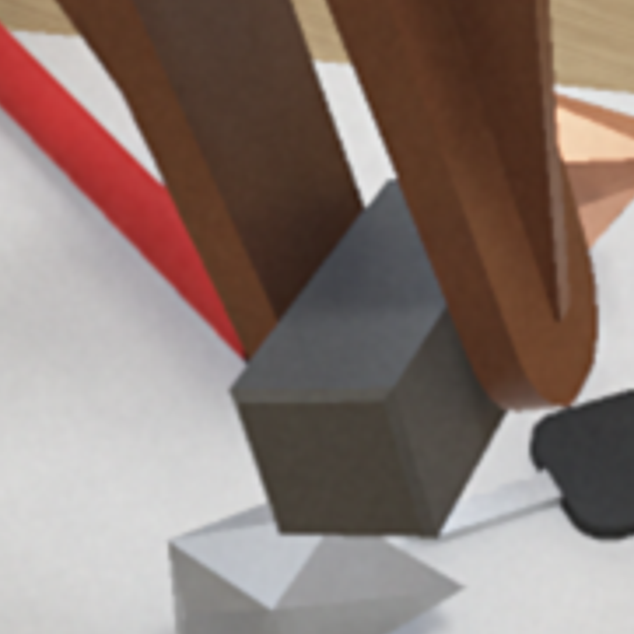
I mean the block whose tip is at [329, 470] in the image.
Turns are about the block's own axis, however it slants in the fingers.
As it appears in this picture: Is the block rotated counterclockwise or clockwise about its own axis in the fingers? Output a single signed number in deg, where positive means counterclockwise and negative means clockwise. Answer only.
-6

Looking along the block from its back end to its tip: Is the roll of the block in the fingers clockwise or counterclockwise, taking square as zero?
Counterclockwise
